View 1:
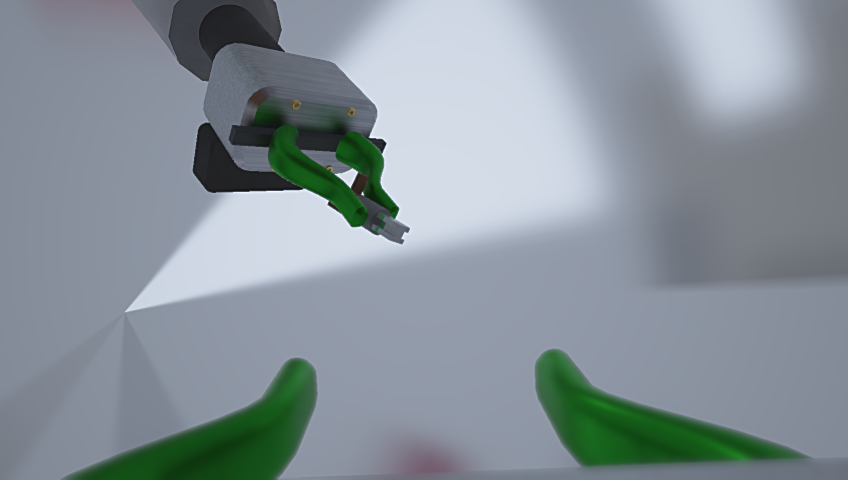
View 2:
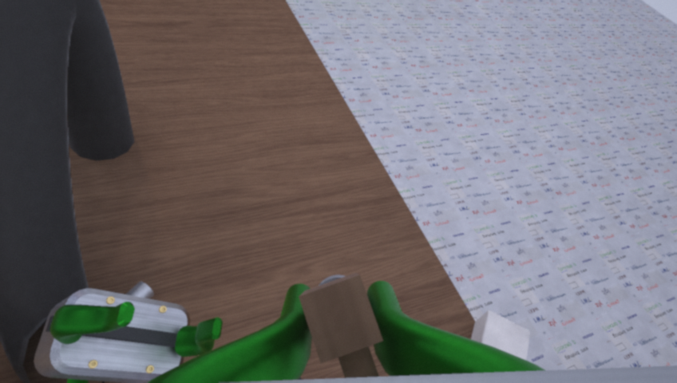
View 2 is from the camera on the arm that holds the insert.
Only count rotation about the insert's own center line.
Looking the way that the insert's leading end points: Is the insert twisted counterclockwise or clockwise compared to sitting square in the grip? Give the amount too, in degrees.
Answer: 17 degrees counterclockwise
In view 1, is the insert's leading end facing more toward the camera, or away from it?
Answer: toward
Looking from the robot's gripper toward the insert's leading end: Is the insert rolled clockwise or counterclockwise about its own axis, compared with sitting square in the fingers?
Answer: counterclockwise
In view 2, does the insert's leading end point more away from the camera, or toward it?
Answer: away
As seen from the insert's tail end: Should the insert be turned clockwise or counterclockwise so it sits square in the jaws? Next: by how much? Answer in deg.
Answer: 17 degrees clockwise
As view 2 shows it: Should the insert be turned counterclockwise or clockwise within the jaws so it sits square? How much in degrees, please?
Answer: 17 degrees clockwise
